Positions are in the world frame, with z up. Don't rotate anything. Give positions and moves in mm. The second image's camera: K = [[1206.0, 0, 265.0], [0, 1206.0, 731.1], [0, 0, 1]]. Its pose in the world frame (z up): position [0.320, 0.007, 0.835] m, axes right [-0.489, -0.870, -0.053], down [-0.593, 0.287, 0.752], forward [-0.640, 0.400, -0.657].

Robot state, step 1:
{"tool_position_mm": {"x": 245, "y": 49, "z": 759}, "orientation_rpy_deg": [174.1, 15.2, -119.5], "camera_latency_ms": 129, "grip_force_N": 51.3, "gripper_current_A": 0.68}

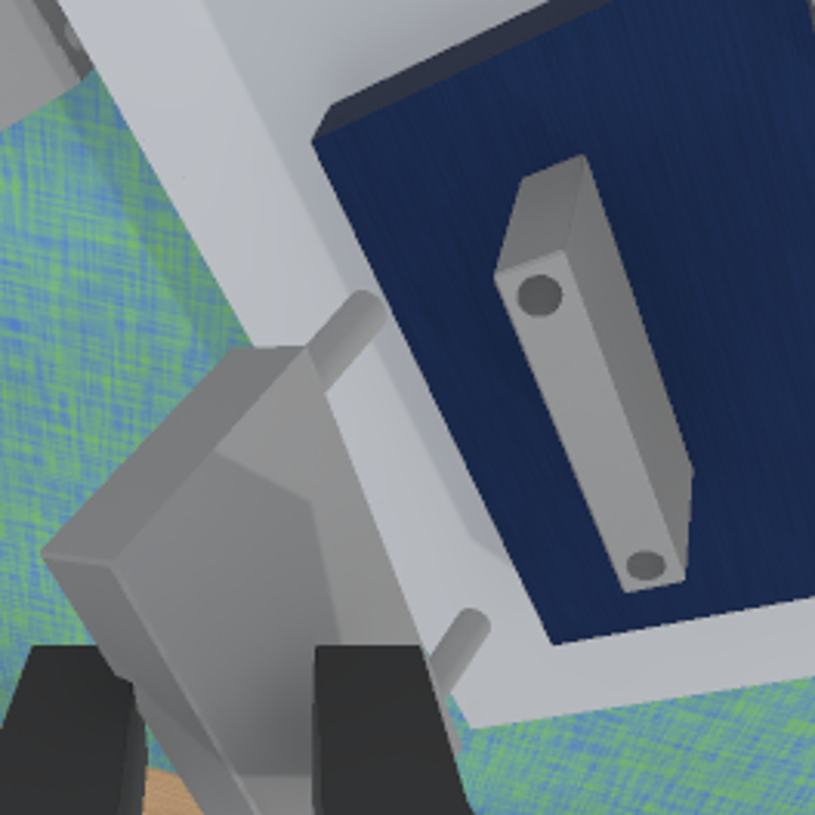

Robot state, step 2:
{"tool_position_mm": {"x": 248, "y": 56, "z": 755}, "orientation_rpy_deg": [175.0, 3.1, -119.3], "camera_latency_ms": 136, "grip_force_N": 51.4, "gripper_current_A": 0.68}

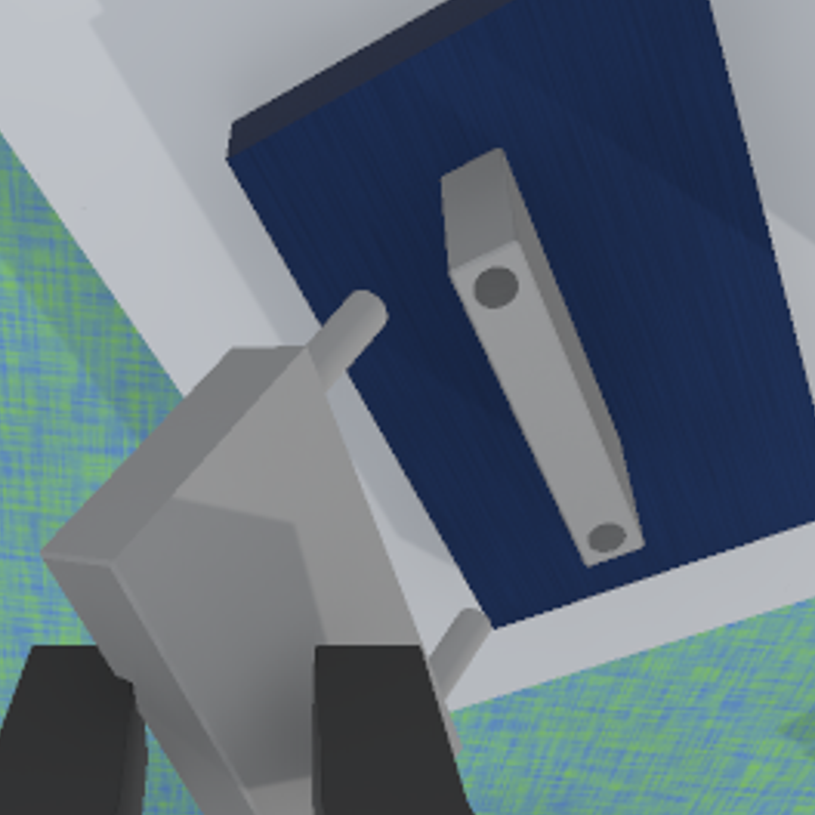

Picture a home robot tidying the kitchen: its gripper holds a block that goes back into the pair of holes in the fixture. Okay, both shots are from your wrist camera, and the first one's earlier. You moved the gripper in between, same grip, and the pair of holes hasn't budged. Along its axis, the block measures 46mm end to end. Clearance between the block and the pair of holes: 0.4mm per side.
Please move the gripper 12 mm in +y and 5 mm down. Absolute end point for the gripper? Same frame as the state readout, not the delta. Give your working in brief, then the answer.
Now at {"x": 248, "y": 56, "z": 755}
Move by {"x": 0, "y": 12, "z": -5}
x: 248 + 0 = 248
y: 56 + 12 = 68
z: 755 - 5 = 750
So: {"x": 248, "y": 68, "z": 750}
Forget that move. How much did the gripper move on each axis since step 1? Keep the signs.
{"x": 3, "y": 7, "z": -4}
